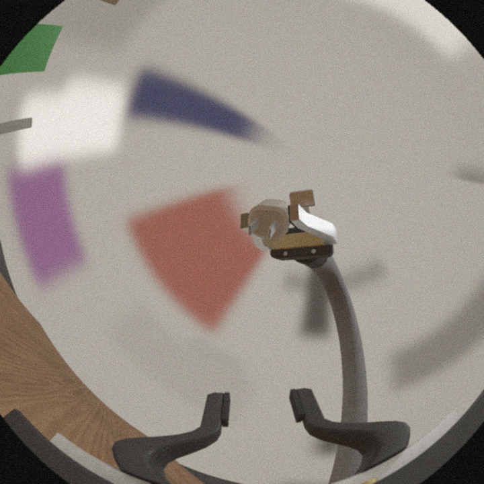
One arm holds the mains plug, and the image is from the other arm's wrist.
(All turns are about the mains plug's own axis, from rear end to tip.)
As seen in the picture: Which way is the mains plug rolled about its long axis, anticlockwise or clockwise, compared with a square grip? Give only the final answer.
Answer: Clockwise
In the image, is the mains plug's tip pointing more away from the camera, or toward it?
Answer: Toward
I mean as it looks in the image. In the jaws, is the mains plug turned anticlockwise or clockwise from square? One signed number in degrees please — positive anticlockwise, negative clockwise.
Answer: -18
